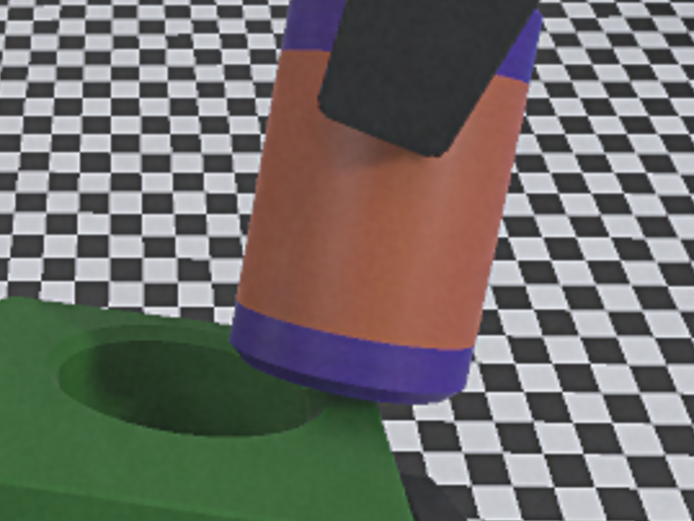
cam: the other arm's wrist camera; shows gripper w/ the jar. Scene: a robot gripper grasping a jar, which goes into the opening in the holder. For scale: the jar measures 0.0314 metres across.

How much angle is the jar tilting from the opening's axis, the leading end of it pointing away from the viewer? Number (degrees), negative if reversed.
-9.8
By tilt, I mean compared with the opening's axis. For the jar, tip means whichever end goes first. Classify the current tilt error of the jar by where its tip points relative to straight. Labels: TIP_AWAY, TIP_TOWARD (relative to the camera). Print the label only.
TIP_TOWARD
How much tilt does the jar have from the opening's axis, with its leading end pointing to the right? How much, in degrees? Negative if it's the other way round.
-1.5
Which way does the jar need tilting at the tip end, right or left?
Right
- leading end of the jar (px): (342, 374)
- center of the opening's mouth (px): (185, 374)
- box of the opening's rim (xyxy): [58, 329, 312, 430]
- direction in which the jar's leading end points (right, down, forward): [-0.15, 0.98, 0.14]
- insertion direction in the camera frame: [-0.09, 0.95, 0.30]
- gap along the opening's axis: 2.5 mm
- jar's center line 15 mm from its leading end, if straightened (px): (361, 268)
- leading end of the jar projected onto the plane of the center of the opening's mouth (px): (339, 391)
